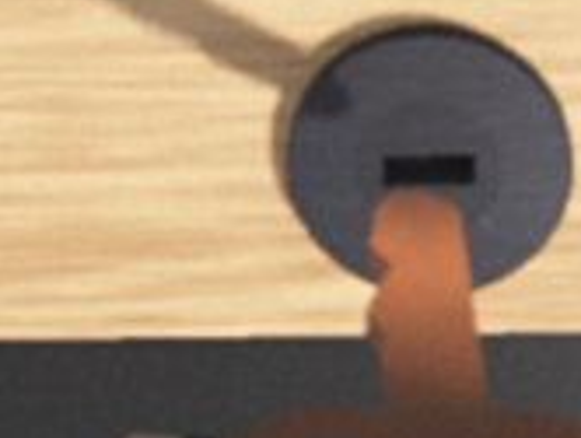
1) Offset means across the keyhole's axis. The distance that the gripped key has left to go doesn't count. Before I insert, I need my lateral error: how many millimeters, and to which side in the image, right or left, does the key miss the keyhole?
1.9 mm, left
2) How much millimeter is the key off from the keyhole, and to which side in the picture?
1.9 mm to the left
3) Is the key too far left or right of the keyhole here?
left
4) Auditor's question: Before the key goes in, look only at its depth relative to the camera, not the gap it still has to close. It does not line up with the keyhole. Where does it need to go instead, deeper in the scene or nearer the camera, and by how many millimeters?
Deeper in the scene, 1.8 mm
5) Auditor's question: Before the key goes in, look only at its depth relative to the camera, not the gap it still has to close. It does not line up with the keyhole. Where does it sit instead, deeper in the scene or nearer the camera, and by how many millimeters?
Nearer the camera, 1.8 mm
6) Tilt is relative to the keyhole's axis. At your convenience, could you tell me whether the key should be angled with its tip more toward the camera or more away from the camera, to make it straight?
Away
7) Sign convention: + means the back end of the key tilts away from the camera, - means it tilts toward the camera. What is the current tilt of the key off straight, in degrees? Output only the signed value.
+4
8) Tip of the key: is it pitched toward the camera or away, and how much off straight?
Toward, 4°
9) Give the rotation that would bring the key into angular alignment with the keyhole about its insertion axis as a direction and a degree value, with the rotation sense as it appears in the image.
anticlockwise 4 deg
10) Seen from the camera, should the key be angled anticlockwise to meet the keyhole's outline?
Yes
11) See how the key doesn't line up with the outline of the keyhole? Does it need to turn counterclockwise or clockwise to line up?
counterclockwise
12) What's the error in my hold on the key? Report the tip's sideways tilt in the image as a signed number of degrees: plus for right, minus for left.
-3°
